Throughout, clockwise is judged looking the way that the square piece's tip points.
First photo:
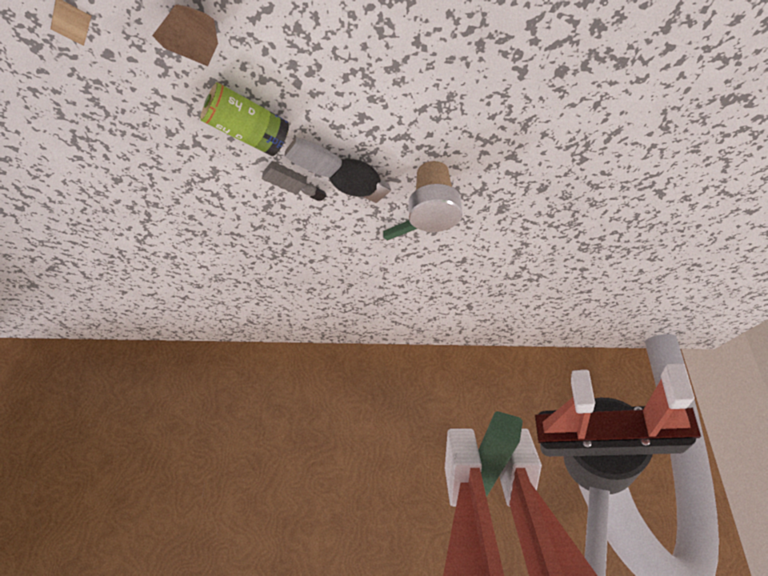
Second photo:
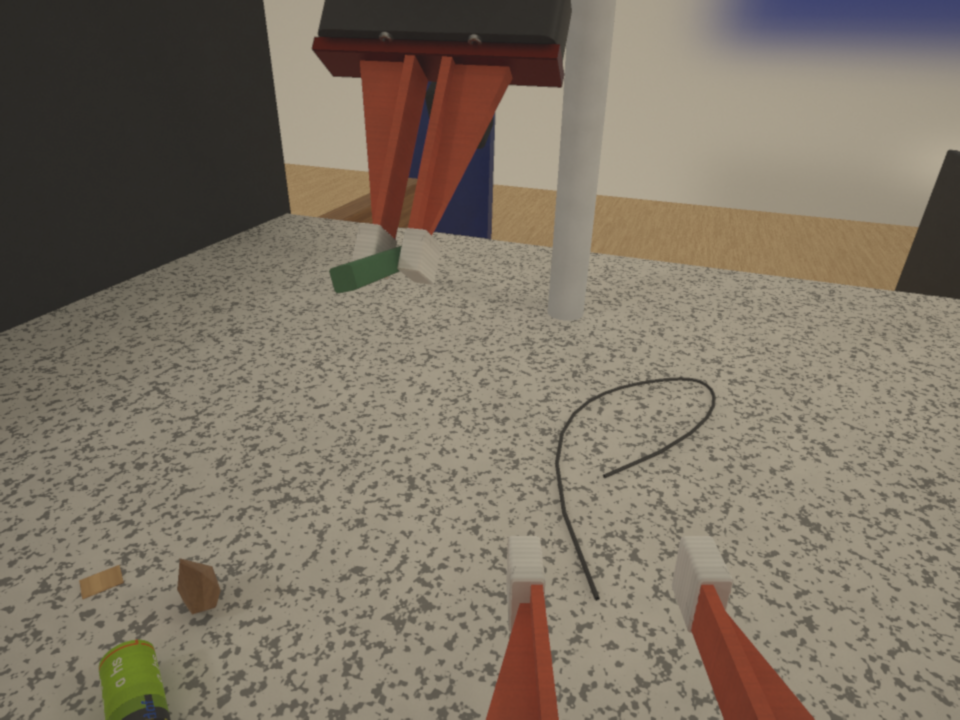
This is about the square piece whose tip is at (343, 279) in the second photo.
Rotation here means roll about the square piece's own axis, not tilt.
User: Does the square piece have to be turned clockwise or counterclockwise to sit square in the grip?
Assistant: Counterclockwise

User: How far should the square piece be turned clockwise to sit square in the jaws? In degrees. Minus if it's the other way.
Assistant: -17

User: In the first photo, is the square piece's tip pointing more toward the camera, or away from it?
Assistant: Away

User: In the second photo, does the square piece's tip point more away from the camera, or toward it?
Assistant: Toward
